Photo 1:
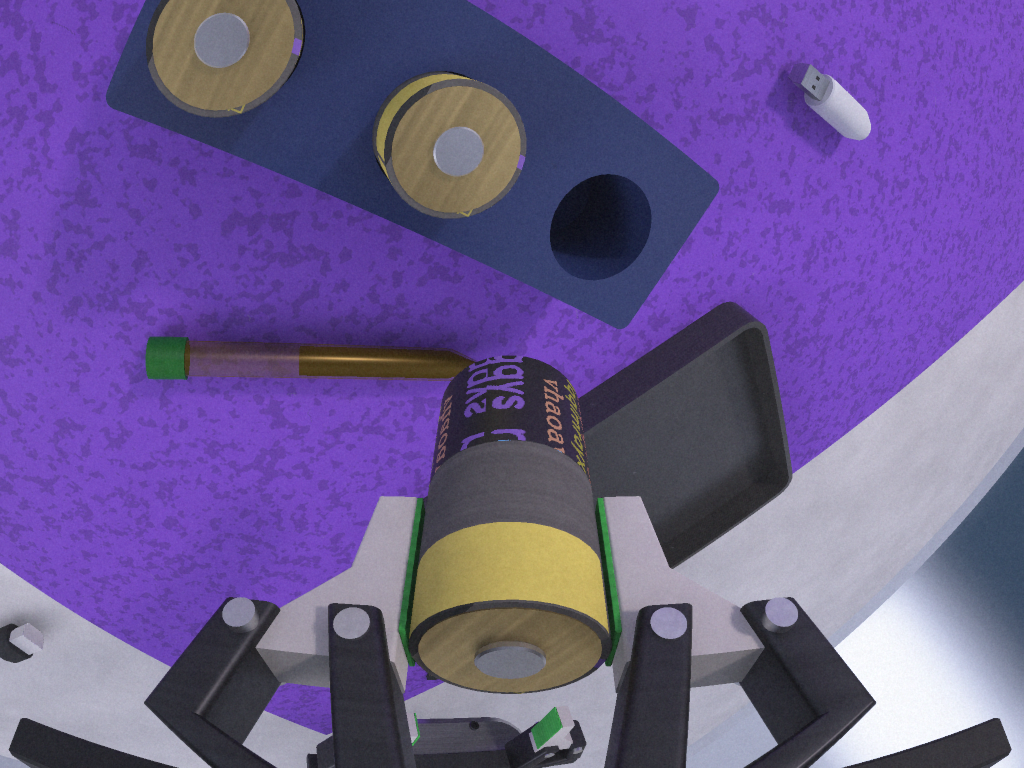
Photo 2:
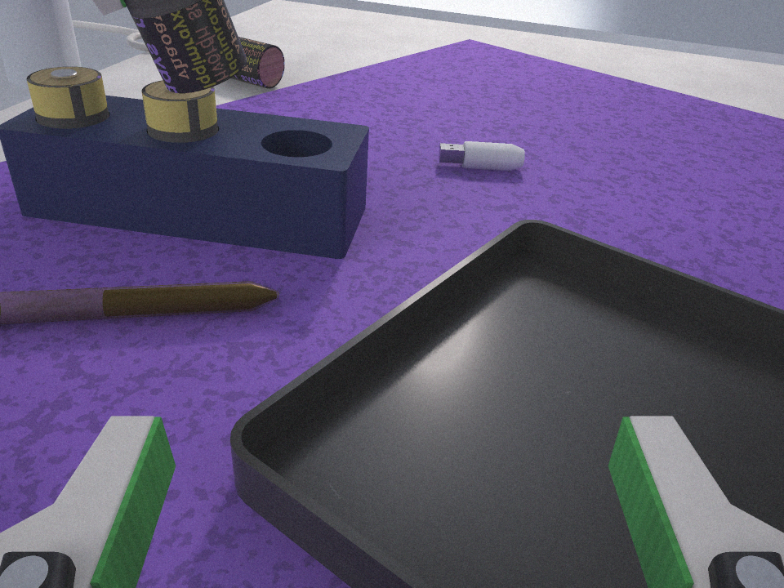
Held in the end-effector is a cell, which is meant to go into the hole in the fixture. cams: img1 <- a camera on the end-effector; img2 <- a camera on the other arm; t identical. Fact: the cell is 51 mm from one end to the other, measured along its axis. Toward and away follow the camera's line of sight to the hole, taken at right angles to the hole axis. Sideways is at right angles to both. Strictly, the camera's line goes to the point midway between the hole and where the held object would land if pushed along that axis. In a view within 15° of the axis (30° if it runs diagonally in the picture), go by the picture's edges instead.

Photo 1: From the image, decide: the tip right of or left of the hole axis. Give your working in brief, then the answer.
Tip at (510, 412), hole at (602, 228)
Gap along the axis ≈ 34.2 mm
Pushed straight in, it lands at (463, 326)
Its miss has a component of 170.3 px left
Scale that way ≈ 4.29 px/mm
Offset = 170.3 / 4.29 = 39.7 mm
Final answer: left

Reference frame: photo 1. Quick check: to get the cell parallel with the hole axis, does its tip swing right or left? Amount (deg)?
left, 15°
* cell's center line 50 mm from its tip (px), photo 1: (510, 656)
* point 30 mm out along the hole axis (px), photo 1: (670, 280)
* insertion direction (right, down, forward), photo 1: [-0.32, -0.55, 0.77]
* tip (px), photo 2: (207, 73)
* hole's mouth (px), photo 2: (296, 143)
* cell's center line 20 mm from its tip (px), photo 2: (178, 7)
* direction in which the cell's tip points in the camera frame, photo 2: [0.23, 0.71, 0.66]
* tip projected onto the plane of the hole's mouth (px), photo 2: (216, 175)
